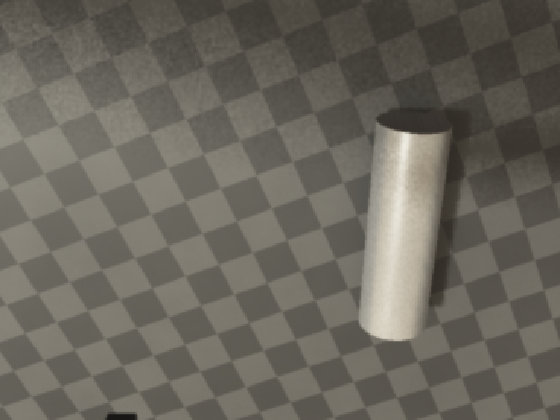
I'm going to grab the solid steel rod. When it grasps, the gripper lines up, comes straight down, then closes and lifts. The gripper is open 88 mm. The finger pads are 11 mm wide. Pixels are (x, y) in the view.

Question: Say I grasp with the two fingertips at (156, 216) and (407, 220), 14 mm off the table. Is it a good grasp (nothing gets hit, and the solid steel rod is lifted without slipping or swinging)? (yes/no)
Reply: no
